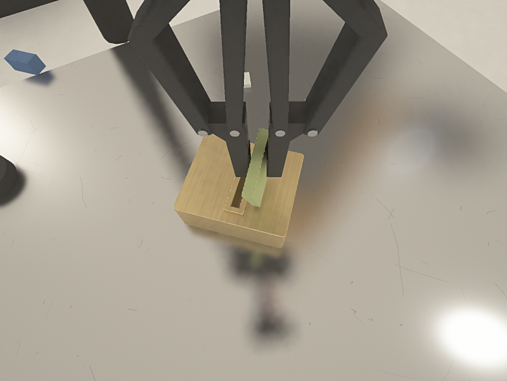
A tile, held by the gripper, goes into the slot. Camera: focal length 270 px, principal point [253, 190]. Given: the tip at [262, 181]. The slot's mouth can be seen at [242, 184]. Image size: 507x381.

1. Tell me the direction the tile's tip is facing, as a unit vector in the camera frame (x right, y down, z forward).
[0.09, 0.13, 0.99]
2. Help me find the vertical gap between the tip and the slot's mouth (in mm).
6.9 mm
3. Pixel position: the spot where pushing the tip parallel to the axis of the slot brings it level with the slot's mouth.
[262, 185]
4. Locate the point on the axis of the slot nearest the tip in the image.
[241, 180]
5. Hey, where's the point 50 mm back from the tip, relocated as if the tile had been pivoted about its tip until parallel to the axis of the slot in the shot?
[262, 145]
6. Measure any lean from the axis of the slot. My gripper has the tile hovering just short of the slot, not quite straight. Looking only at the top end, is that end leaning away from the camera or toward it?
Toward the camera.
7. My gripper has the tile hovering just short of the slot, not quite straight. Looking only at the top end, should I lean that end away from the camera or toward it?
Away from the camera.
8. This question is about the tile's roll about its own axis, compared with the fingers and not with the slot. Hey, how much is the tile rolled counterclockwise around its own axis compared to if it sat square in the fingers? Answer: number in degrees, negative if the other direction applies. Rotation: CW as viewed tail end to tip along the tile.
-14
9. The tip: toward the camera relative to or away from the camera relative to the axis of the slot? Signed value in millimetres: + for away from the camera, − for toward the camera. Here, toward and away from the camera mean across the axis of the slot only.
-2.1
